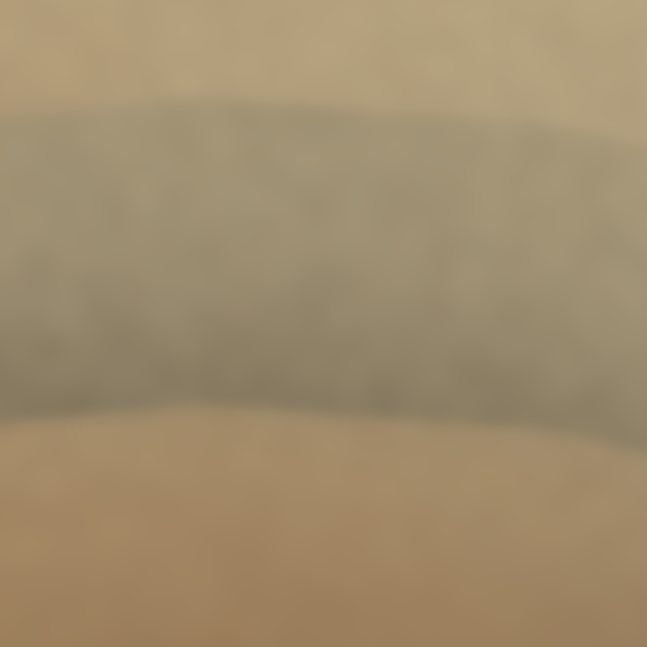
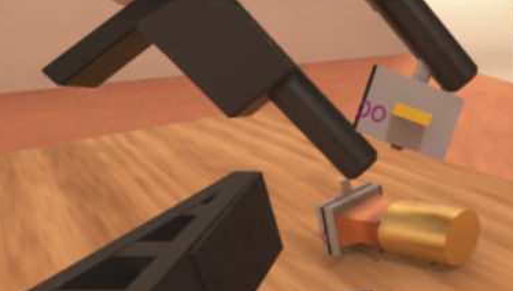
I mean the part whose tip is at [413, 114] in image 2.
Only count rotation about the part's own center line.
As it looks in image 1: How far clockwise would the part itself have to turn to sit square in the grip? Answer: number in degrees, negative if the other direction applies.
-29.7
